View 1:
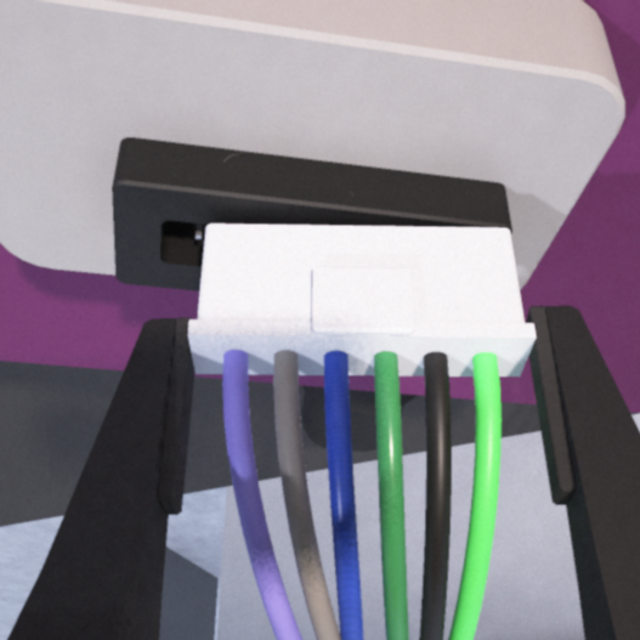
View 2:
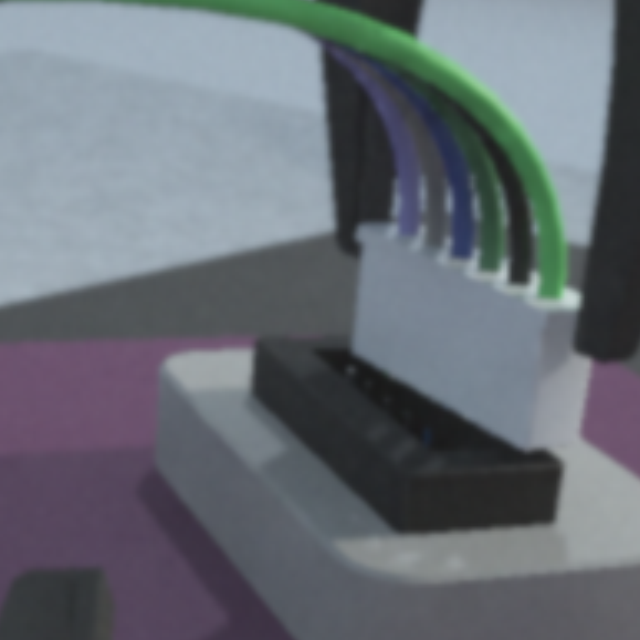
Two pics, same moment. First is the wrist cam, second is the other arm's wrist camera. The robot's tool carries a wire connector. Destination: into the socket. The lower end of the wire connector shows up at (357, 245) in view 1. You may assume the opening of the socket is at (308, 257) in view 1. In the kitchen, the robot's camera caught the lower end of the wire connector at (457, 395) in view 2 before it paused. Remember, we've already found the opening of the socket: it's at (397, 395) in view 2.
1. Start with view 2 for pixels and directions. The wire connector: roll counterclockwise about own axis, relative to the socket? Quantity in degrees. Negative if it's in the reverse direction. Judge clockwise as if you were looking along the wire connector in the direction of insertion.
8
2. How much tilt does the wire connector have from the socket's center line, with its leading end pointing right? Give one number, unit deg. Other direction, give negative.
0
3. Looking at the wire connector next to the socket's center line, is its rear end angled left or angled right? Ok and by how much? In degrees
0 degrees
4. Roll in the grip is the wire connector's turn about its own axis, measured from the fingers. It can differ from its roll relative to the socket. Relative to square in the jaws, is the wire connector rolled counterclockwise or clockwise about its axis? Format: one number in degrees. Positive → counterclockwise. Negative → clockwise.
-4
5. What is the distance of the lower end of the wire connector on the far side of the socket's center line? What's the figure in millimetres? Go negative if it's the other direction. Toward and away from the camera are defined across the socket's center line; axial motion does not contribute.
-2.4
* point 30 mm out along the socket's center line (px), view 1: (306, 458)
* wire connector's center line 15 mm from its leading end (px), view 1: (360, 341)
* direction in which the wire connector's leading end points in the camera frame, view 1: [-0.01, -0.83, 0.56]
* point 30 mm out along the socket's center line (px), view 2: (425, 160)
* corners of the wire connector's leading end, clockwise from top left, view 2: (349, 352), (402, 347), (579, 444), (523, 451)
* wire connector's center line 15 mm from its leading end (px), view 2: (473, 280)
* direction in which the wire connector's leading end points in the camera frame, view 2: [-0.10, 0.91, 0.41]
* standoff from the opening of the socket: 1.7 mm
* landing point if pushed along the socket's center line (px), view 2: (456, 407)
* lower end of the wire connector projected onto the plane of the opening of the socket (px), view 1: (357, 235)
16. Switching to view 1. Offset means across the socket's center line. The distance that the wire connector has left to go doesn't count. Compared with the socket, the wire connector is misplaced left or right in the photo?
Right
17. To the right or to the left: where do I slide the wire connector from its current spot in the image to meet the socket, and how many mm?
To the left, 6.6 mm
